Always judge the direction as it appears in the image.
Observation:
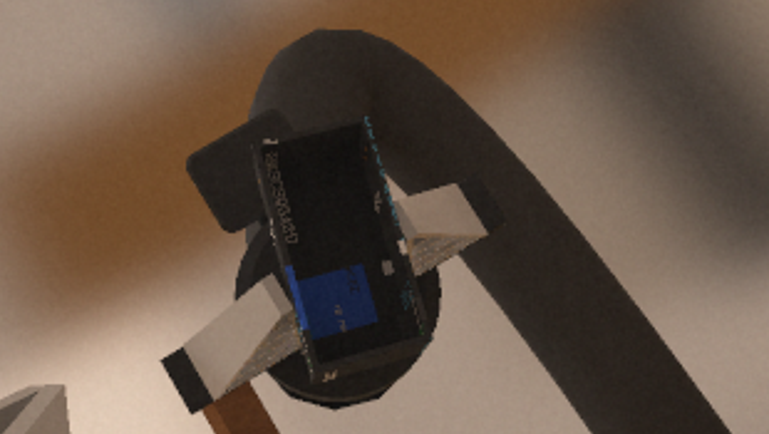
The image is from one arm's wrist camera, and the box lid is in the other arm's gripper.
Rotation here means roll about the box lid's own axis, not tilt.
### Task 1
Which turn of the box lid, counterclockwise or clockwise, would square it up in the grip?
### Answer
counterclockwise

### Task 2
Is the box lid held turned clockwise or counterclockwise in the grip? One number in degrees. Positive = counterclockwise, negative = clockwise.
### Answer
-16
